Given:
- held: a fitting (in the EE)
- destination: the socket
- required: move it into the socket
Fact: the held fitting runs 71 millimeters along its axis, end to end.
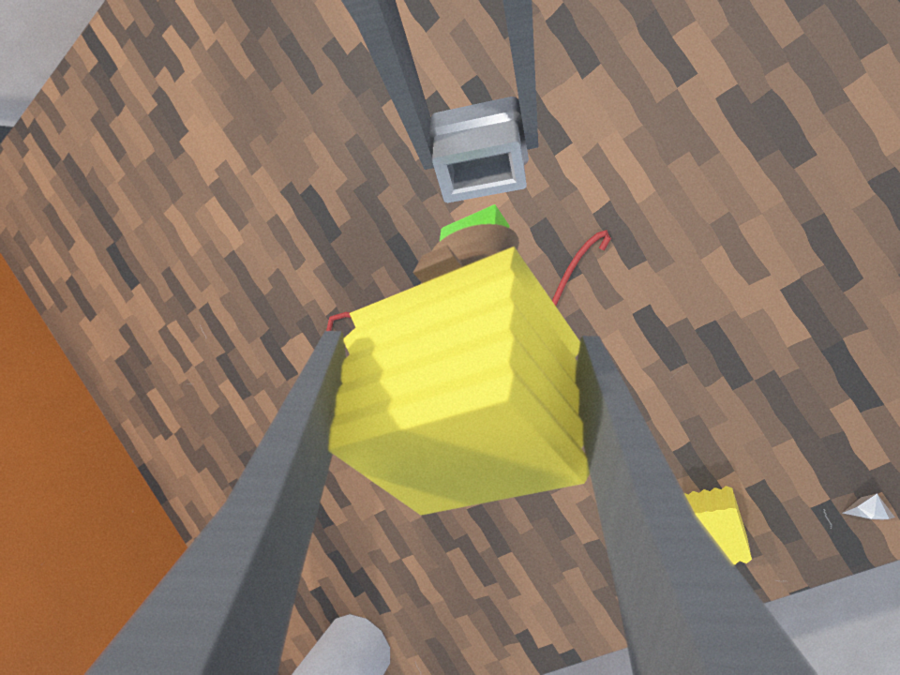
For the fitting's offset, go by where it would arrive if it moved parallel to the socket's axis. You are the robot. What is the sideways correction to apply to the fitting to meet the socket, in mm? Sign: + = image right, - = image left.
+1.7 mm
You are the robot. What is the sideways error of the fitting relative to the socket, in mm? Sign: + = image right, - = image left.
-1.7 mm
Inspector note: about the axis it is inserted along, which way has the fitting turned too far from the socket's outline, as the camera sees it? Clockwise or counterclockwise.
counterclockwise
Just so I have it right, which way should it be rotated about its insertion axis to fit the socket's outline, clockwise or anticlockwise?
Clockwise
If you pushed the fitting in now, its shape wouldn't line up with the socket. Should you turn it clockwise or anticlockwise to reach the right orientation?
Turn it clockwise.
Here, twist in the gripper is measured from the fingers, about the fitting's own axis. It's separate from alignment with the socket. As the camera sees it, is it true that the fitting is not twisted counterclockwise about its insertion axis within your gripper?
No
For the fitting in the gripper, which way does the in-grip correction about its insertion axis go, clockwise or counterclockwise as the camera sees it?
clockwise
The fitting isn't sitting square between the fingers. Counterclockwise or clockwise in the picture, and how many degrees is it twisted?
Counterclockwise, 32°
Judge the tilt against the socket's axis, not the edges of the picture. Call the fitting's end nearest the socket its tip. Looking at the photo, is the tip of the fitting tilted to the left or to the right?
To the right.
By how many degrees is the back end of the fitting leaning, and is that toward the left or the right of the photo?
3°, toward the left.
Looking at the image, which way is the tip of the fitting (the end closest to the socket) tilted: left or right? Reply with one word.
right
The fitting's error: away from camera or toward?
Away from the camera.
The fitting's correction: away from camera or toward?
Toward the camera.
